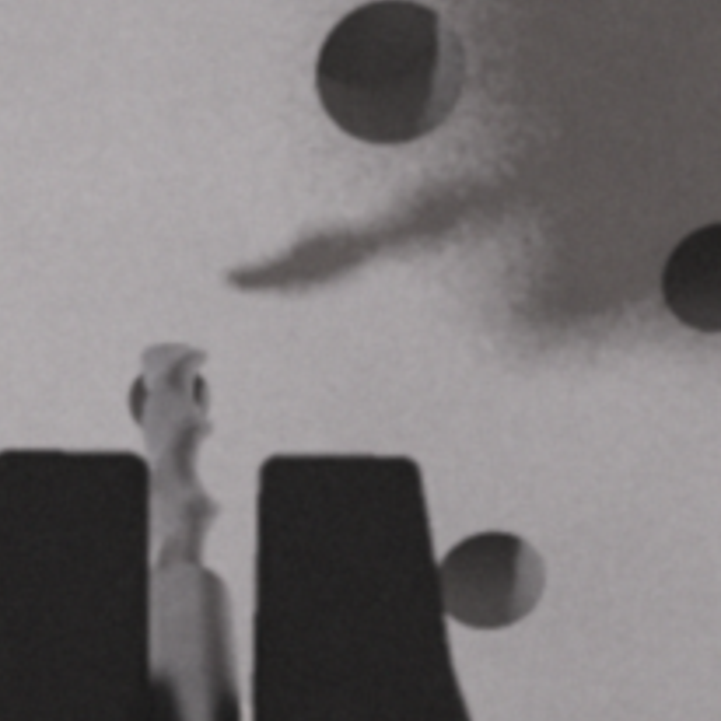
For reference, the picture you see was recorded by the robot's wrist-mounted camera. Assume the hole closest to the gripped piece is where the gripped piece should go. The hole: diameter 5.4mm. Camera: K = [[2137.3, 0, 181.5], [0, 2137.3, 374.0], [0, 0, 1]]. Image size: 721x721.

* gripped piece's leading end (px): [174, 356]
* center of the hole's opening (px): [169, 400]
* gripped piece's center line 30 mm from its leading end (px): [188, 599]
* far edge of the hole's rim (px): [171, 438]
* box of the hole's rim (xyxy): [127, 361, 211, 438]
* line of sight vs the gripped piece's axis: 22°
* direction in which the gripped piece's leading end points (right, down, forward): [-0.02, -0.39, 0.92]
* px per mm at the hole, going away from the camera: 14.2
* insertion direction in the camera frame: [-0.02, -0.39, 0.92]
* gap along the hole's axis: 8 mm
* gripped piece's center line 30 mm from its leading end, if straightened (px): [188, 599]
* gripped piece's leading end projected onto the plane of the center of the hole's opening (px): [171, 307]
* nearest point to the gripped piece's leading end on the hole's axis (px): [172, 453]

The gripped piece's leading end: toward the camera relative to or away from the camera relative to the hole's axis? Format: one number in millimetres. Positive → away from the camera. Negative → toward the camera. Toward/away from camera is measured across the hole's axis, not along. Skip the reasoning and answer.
-6

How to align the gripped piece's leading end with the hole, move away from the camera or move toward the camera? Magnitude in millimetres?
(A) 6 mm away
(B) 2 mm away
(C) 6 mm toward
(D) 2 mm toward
A
